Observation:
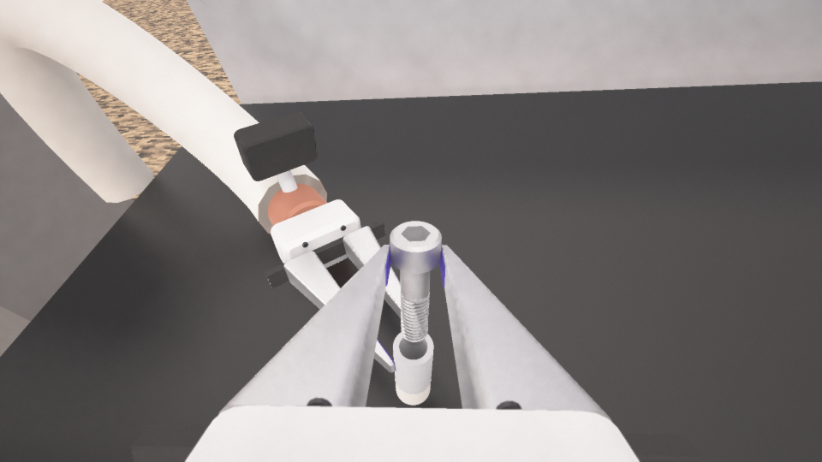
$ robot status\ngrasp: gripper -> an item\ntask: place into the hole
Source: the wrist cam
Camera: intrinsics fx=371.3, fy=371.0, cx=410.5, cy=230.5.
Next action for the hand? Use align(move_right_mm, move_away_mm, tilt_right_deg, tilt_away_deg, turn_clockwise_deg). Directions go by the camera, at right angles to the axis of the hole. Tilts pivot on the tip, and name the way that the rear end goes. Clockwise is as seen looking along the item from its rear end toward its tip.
align(-0.6, -4.5, 0, -9, 0)
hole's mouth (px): (413, 346)
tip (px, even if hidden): (414, 332)
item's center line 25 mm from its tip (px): (414, 301)
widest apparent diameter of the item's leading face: 25 px
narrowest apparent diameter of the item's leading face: 19 px
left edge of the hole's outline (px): (399, 346)
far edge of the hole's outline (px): (413, 333)
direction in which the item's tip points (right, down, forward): [0.00, 0.82, 0.57]
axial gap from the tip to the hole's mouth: 0.0088 m
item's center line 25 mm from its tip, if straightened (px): (414, 307)
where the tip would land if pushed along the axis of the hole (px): (414, 339)
